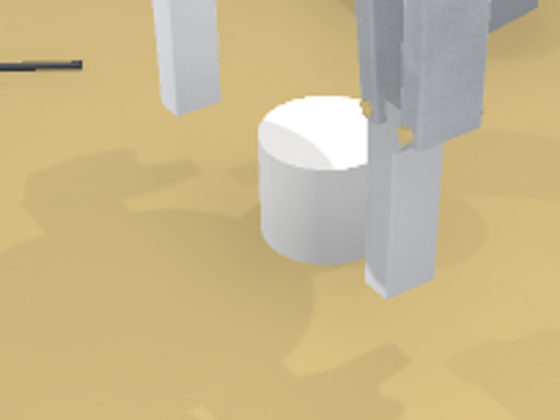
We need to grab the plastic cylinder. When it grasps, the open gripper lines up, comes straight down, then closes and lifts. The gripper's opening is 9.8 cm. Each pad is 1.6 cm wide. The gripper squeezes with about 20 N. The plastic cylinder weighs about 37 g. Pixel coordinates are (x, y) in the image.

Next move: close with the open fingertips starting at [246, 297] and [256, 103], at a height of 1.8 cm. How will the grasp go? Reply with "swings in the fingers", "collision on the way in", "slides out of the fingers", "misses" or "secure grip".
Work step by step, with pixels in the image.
Way in: clear.
The fingers overlap it by 1.5 cm from their tips.
They meet a corner or a slope.
That's too steep for friction to hold.
Answer: slides out of the fingers
